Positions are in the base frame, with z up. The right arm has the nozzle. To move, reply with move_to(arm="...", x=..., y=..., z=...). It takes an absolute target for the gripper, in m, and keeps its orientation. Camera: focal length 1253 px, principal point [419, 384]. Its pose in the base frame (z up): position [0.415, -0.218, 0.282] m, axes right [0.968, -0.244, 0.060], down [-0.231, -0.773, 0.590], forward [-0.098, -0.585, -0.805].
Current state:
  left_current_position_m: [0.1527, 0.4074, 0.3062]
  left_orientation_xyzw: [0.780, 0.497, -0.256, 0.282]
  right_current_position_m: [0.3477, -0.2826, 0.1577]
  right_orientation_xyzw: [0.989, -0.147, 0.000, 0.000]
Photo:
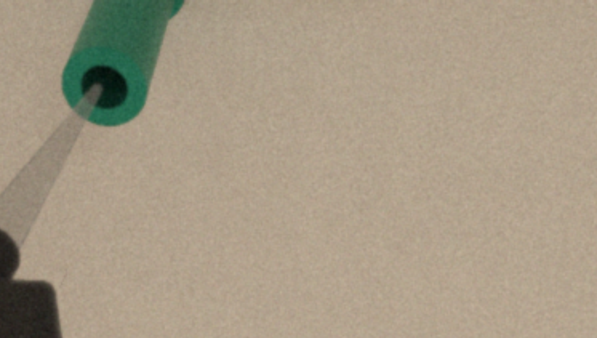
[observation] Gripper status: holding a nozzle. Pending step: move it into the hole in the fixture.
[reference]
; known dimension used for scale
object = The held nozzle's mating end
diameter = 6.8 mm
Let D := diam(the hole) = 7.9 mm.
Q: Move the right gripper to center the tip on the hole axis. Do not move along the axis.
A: move_to(arm="right", x=0.3463, y=-0.2857, z=0.1577)

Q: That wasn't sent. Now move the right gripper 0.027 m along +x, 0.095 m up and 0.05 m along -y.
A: move_to(arm="right", x=0.3747, y=-0.3326, z=0.2527)
